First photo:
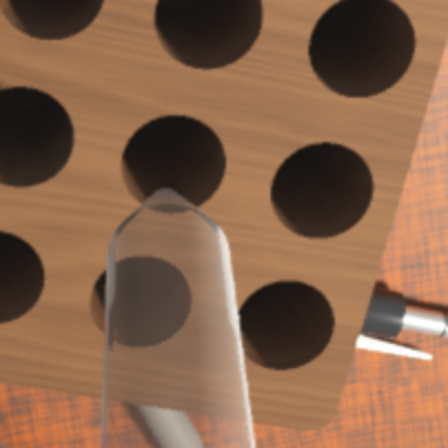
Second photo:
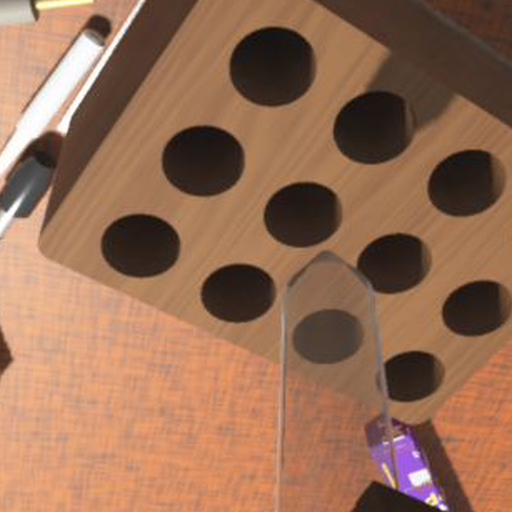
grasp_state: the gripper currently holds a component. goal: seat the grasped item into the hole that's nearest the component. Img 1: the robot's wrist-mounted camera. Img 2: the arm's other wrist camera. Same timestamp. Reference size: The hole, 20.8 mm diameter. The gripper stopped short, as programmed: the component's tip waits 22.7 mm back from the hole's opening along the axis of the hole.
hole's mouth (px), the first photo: [173, 164]
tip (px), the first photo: [165, 200]
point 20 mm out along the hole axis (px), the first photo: [184, 204]
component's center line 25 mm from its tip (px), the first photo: [169, 280]
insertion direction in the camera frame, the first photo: [-0.05, -0.30, 0.95]
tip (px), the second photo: [326, 259]
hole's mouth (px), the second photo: [303, 215]
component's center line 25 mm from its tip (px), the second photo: [329, 318]
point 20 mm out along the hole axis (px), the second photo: [311, 261]
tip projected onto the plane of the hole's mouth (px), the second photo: [316, 206]
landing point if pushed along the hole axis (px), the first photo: [154, 155]
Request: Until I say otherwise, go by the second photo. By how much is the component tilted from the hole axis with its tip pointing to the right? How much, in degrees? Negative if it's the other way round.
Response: +4
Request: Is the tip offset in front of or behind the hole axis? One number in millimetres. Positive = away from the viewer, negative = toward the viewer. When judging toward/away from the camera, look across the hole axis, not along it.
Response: -2.1
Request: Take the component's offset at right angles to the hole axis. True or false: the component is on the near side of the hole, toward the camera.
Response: True
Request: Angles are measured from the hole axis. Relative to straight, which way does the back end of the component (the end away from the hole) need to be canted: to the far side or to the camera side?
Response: Far side
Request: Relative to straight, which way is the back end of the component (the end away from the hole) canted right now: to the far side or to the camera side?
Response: Camera side
